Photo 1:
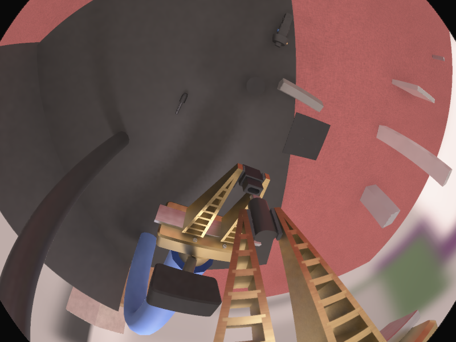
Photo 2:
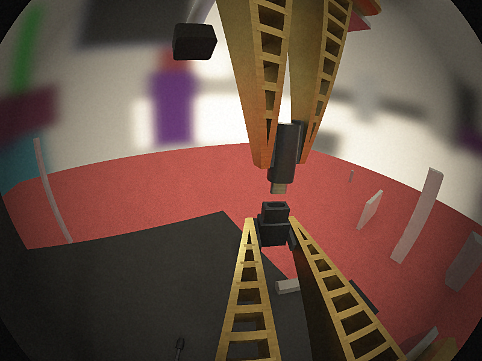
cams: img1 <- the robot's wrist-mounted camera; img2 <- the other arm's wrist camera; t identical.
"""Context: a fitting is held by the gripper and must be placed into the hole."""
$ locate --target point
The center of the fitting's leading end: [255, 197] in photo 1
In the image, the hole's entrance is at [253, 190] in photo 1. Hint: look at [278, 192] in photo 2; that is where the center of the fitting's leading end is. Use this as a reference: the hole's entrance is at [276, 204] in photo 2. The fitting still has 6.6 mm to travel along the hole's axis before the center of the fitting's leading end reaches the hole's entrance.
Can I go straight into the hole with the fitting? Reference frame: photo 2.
Yes. It's lined up and straight, so guide it straight in.
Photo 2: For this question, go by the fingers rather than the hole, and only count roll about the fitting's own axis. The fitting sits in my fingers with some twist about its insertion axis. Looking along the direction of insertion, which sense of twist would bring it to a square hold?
Counterclockwise
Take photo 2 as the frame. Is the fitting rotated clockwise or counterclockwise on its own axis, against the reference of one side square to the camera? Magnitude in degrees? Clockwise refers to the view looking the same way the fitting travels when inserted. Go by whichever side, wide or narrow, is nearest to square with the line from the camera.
Unclear from this view: somewhere between 11° counterclockwise and 39° counterclockwise. I'd look again from closer, or from another side.
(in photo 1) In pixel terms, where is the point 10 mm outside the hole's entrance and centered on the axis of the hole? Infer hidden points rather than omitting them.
[256, 200]
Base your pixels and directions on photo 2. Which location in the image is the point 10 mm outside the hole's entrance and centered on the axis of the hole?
[278, 186]
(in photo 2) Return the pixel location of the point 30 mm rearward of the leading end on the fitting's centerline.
[285, 128]
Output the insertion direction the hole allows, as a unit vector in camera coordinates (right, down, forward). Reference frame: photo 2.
[-0.04, 0.91, 0.40]
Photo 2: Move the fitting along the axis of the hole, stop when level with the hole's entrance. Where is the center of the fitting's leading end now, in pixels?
[276, 204]
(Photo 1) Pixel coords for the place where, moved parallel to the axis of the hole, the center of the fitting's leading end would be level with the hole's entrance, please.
[253, 190]
